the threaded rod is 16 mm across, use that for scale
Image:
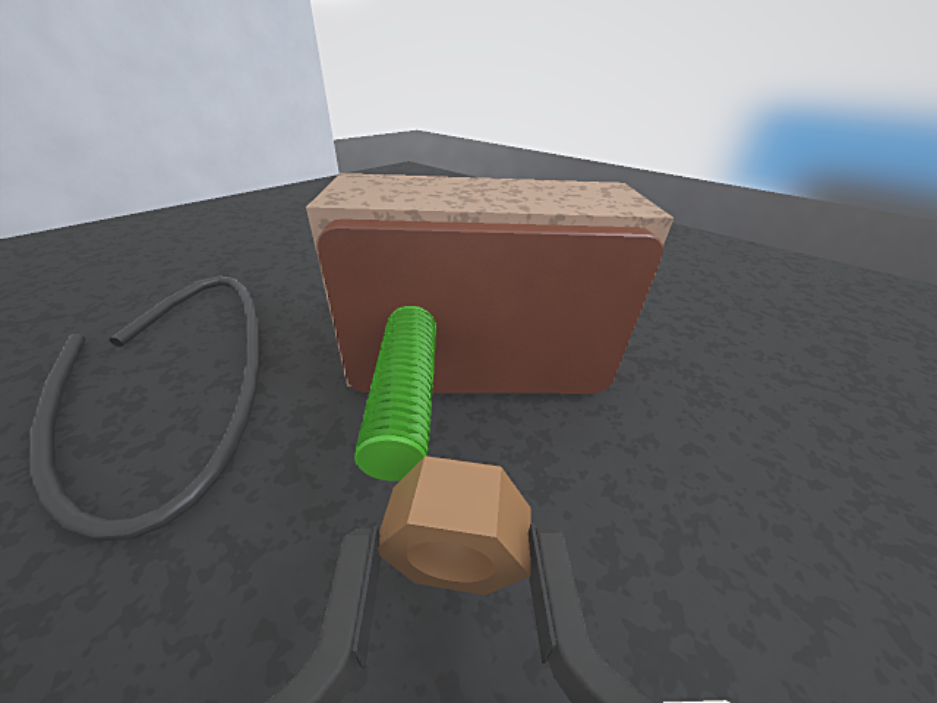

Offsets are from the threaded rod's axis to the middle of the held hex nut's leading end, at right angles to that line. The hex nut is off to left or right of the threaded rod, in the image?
Right

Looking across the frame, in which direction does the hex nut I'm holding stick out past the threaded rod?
To the right.

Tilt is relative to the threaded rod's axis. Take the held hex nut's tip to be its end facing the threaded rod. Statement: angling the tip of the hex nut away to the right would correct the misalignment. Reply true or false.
false

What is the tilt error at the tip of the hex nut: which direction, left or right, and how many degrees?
Right, 9.5°

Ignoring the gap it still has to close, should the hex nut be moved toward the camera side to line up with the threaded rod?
Yes
